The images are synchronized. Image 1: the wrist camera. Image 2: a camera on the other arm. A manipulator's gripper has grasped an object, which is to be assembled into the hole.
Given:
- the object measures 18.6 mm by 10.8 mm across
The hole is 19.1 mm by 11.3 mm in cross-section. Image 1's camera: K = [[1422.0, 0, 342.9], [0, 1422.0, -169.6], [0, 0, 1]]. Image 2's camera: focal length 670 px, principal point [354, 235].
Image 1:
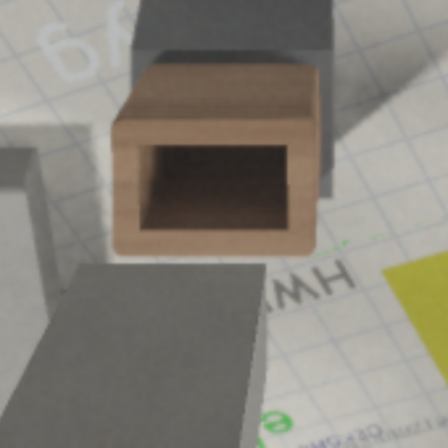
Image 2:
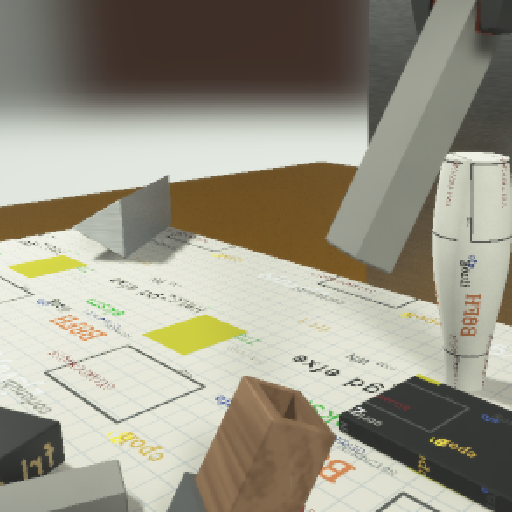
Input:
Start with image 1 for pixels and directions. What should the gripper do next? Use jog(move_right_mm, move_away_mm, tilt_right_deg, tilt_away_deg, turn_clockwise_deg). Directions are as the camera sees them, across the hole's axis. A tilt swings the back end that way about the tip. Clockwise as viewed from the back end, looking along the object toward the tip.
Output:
jog(0.2, -0.1, 0, 0, 0)
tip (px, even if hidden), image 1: [173, 315]
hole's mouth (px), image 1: [213, 187]
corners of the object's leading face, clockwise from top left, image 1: [85, 267], [261, 267], [261, 362], [86, 362]
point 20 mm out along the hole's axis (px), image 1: [197, 241]
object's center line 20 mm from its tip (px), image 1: [145, 408]
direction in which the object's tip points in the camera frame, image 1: [0.00, -0.06, 1.00]
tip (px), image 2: [356, 257]
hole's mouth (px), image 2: [288, 404]
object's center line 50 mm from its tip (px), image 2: [441, 74]
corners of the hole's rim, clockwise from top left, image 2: [257, 382], [294, 393], [321, 427], [281, 416]
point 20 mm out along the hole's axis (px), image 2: [321, 332]
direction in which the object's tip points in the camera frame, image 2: [-0.42, 0.91, 0.03]
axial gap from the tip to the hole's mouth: 0.0409 m
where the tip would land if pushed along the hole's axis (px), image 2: [287, 403]
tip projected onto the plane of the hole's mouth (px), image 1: [211, 188]
